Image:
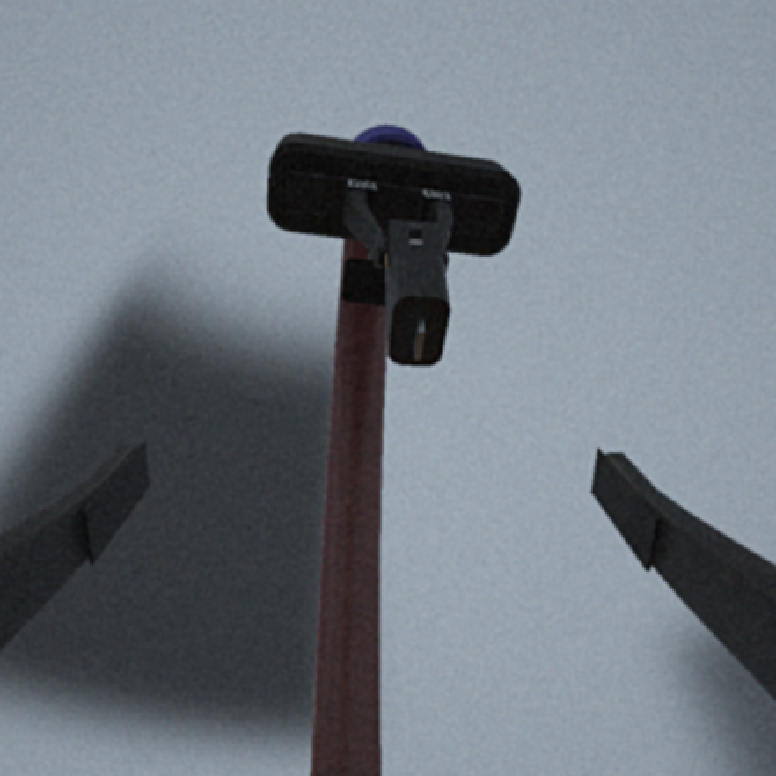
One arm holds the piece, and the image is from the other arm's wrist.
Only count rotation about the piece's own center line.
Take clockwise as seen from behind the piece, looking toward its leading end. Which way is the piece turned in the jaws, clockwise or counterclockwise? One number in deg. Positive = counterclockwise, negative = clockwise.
-4.1
